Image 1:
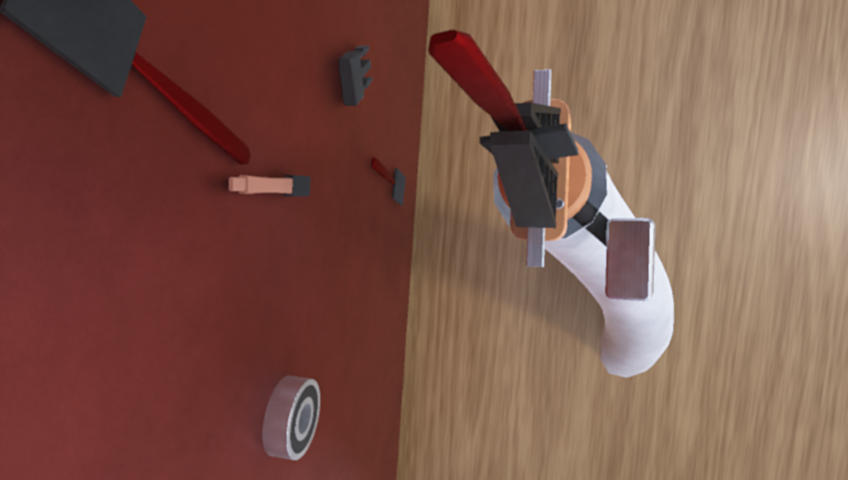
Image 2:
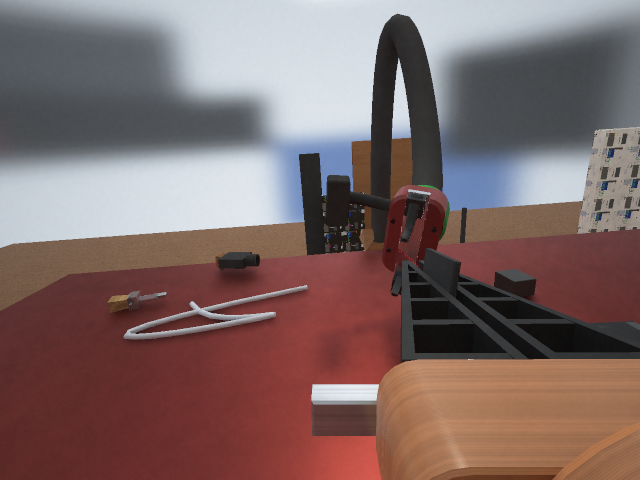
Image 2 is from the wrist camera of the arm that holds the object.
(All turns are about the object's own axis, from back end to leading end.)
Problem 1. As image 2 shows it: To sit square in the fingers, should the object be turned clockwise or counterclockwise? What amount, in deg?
Counterclockwise, 7°
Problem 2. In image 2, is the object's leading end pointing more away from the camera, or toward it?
Away
